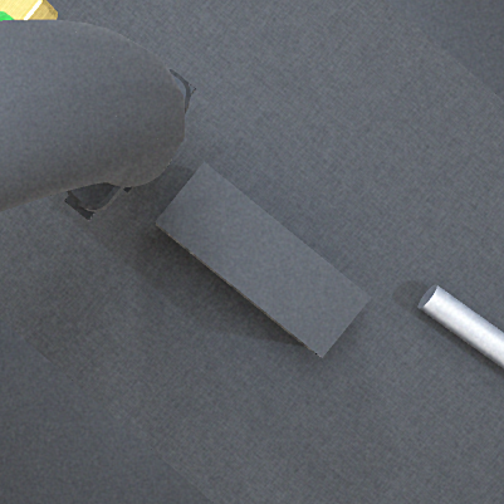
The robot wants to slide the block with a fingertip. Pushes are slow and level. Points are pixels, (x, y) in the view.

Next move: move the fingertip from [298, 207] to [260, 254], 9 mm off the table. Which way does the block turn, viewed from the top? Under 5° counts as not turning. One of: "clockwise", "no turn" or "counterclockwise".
no turn
